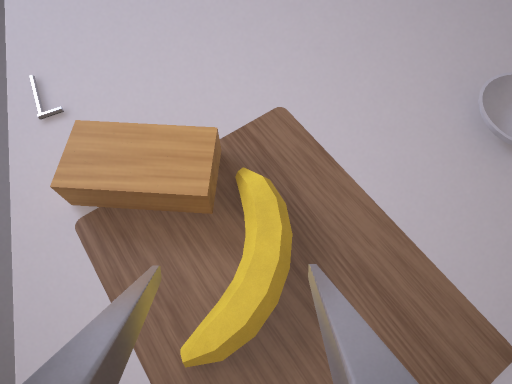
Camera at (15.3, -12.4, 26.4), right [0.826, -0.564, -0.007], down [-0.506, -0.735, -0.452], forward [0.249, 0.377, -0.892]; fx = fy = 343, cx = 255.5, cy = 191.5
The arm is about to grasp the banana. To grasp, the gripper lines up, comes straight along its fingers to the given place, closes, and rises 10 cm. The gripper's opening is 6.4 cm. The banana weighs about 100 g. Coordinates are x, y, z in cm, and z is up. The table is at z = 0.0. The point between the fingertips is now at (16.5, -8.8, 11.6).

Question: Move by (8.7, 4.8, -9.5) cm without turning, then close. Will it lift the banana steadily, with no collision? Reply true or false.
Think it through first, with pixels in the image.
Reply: Open fingertips: (260, 189) and (341, 188)
Their height above the table: 2.1 cm
Way in: a finger hits the banana at (261, 199).
Answer: false

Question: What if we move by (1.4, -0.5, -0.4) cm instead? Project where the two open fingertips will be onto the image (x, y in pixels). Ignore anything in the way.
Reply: (196, 265) and (338, 263)

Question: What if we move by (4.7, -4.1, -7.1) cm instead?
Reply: (290, 312) and (395, 311)

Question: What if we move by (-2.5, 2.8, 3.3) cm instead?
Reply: (41, 224) and (218, 222)

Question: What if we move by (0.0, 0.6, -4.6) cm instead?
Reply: (177, 283) and (291, 282)
